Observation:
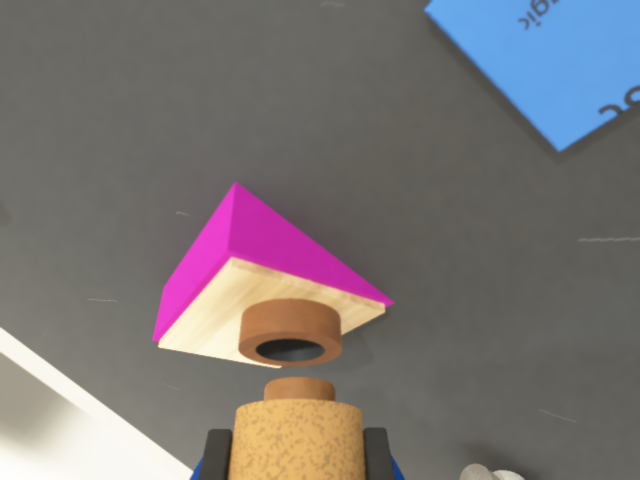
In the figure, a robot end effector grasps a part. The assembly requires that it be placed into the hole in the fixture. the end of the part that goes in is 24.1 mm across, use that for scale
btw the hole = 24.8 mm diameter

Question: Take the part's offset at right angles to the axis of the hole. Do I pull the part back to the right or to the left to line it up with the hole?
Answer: left
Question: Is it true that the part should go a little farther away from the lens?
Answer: No
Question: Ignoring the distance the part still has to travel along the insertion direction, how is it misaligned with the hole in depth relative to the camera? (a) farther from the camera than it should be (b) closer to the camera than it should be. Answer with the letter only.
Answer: a
